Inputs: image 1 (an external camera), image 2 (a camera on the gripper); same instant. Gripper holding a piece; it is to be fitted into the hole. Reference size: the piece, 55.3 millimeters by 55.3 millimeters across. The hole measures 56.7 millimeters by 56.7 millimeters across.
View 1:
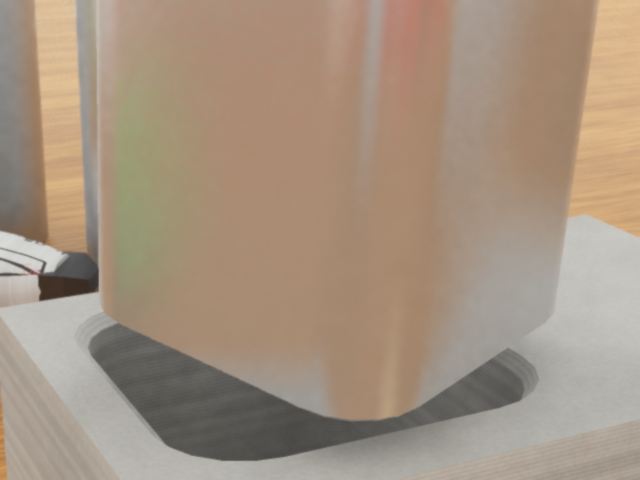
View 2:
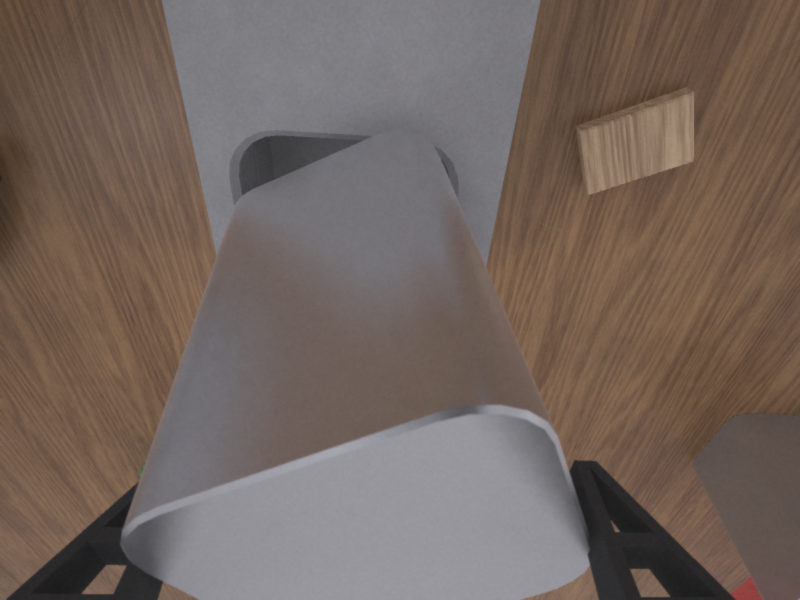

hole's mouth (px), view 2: (346, 239)
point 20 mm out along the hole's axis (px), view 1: (299, 229)
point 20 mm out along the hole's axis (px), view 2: (339, 280)
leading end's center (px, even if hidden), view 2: (363, 251)

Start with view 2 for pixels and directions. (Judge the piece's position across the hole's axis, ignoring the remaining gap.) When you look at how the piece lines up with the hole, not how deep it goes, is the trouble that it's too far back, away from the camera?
No

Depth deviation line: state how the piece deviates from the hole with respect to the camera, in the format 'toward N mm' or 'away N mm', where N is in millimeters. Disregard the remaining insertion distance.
toward 3.1 mm
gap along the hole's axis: 9.7 mm
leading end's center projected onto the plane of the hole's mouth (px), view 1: (329, 361)

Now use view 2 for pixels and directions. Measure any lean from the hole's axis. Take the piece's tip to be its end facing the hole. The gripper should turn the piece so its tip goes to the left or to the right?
So the tip goes to the right.

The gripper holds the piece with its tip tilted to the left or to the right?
The tip is tilted to the left.
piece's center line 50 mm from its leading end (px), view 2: (375, 393)

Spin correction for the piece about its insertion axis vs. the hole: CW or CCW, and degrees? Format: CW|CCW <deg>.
CW 25

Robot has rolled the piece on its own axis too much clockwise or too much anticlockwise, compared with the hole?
anticlockwise

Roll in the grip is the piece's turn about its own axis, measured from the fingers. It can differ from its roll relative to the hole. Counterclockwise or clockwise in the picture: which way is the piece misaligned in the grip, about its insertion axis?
counterclockwise

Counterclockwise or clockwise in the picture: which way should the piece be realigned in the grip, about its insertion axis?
clockwise
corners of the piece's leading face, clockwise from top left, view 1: (73, 302), (303, 205), (574, 302), (368, 440)
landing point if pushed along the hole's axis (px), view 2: (365, 232)
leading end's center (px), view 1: (330, 302)
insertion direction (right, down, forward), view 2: [-0.01, -0.63, 0.78]
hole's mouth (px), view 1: (299, 351)
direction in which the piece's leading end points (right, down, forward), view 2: [-0.11, -0.63, 0.77]

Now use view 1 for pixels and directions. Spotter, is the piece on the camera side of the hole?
Yes

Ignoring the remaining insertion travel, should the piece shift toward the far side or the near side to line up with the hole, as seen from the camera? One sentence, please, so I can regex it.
It should shift toward the far side.

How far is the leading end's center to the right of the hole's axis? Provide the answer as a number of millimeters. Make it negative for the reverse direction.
4.7

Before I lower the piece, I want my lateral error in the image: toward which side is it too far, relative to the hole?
The right.
